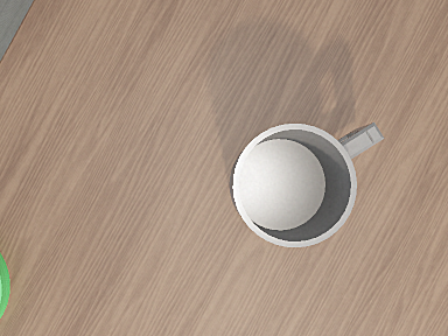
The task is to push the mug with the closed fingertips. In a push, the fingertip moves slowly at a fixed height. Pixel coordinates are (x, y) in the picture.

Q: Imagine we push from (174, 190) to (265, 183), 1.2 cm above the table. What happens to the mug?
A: It slides along with almost no turn.
